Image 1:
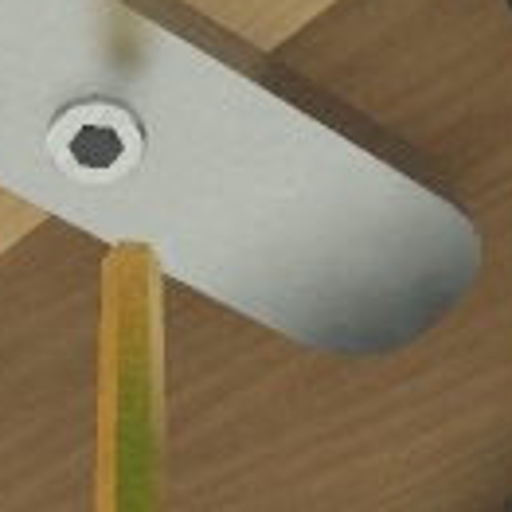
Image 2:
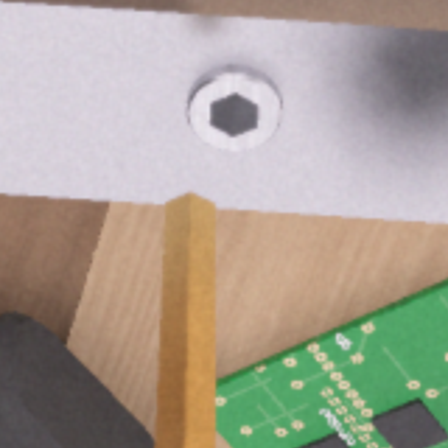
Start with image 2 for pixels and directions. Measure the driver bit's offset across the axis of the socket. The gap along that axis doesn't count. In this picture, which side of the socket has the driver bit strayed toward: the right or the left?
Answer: It has strayed toward the left.
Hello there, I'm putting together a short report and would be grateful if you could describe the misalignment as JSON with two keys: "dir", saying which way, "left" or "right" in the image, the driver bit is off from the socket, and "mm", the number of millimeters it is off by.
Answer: {"dir": "left", "mm": 4}
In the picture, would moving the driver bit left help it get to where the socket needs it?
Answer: No
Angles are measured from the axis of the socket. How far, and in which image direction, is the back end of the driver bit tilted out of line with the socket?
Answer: 2.2° to the right
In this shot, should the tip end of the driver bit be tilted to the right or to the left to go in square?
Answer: It should be tilted to the right.
